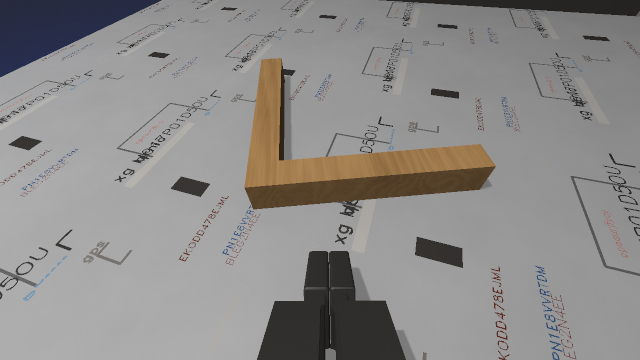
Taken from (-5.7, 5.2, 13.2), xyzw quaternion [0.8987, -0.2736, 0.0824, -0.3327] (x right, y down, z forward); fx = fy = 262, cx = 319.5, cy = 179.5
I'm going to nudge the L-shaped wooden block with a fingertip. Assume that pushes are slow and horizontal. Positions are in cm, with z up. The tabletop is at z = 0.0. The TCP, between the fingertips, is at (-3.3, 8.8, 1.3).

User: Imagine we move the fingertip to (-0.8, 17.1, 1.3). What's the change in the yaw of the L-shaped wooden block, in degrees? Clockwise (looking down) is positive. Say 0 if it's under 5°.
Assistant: 10

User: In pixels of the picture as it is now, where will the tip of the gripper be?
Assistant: (289, 150)

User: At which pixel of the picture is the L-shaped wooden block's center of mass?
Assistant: (314, 140)

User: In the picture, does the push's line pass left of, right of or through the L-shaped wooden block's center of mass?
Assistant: Left of it

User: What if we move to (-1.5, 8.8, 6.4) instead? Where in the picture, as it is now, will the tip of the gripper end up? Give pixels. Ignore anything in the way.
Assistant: (374, 188)

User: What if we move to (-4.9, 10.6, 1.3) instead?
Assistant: (278, 262)

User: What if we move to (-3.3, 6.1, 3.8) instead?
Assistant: (376, 316)

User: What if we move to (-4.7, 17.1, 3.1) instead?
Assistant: (224, 154)
